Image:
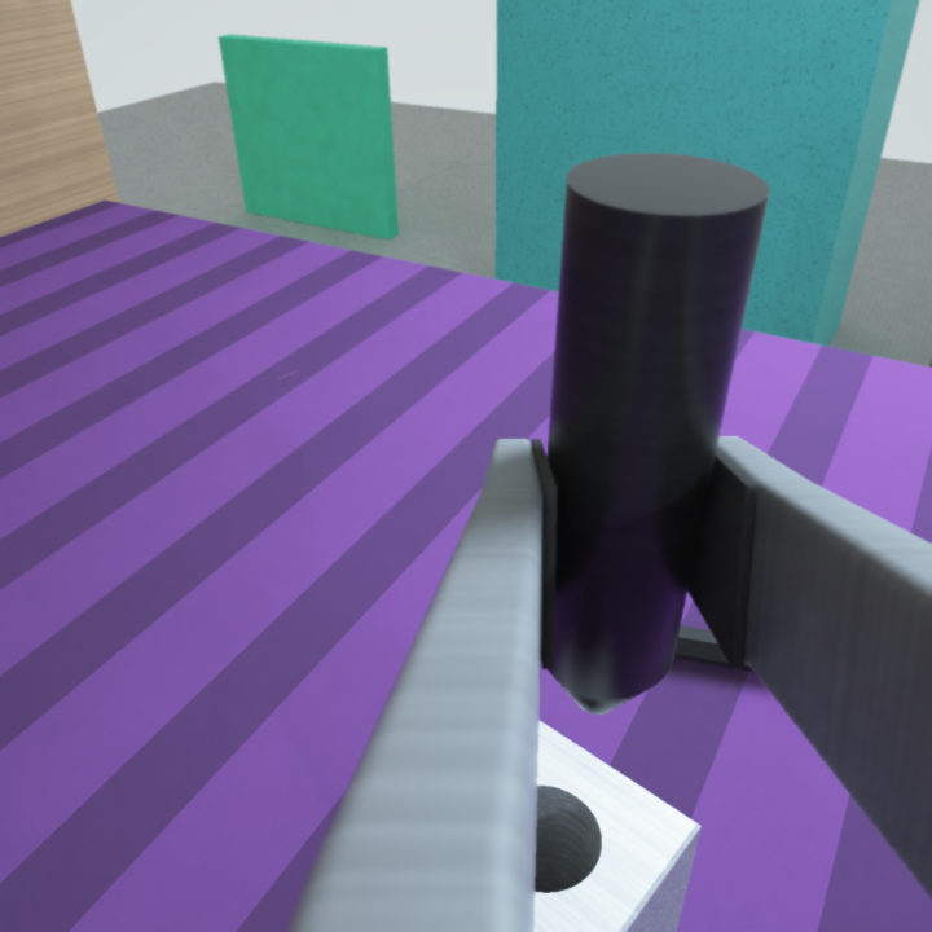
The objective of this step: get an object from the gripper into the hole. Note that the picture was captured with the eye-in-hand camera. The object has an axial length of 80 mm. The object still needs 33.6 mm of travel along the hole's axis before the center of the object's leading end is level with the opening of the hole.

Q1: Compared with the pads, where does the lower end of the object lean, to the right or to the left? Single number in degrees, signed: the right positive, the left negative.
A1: -1
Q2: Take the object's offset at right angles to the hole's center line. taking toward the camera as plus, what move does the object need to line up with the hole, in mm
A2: +3.3 mm
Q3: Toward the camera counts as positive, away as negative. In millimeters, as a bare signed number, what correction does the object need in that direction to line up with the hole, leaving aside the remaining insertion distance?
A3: 3.3
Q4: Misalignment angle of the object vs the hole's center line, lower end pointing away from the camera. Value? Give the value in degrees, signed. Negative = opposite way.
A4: 1
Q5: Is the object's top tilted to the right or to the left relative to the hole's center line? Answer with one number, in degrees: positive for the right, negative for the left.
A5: 1
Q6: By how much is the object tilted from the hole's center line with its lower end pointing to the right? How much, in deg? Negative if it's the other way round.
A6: -1
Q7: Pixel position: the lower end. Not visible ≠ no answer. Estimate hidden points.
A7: (596, 697)
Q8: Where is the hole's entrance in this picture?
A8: (542, 836)
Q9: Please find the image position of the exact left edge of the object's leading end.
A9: (574, 694)
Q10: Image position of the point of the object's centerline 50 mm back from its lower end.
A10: (632, 428)
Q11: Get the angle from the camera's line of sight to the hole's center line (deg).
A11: 33°
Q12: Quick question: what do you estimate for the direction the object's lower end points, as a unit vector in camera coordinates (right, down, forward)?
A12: [0.00, 0.82, 0.58]
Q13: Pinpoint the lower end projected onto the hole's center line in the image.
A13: (550, 708)
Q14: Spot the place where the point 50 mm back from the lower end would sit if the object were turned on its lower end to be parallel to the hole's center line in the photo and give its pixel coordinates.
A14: (623, 425)
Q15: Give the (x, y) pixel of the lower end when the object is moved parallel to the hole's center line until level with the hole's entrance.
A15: (582, 824)
